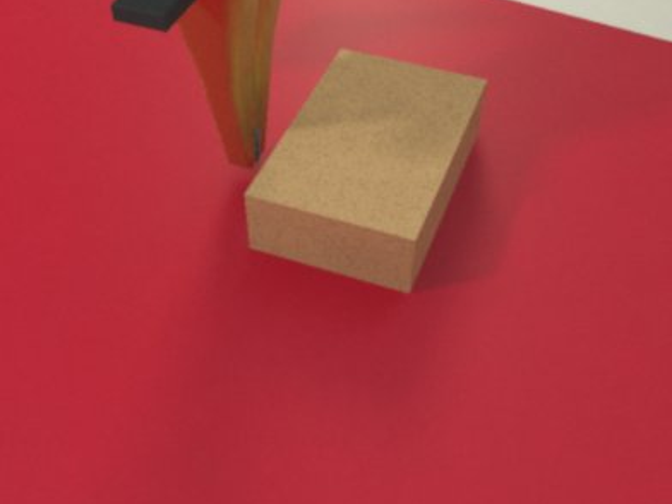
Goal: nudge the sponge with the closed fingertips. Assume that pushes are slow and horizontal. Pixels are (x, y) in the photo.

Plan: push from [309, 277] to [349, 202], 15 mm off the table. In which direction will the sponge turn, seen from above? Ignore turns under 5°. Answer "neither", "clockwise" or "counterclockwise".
neither
